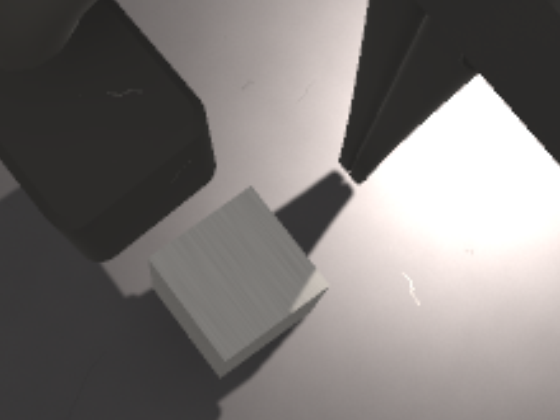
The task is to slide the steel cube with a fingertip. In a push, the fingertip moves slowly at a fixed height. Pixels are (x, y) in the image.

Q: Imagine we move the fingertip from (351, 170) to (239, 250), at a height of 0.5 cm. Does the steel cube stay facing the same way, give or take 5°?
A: No.

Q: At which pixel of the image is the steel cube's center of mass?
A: (234, 286)
